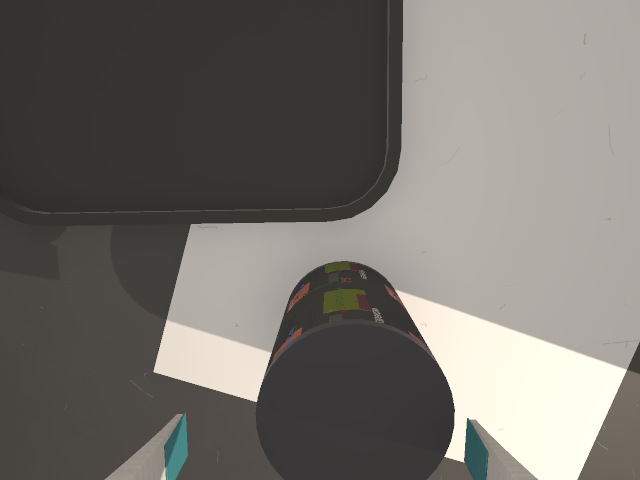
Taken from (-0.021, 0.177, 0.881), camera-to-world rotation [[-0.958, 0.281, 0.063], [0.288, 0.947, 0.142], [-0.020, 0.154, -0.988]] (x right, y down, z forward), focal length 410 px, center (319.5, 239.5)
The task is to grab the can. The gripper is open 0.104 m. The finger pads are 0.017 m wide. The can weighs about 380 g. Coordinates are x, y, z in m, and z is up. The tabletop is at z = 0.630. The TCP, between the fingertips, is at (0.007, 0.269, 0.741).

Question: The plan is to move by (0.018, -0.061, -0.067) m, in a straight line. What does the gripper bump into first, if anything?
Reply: The can

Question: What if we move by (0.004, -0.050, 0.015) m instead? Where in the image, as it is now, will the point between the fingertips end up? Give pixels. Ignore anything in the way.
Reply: (268, 332)

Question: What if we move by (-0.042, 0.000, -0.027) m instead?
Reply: (418, 374)
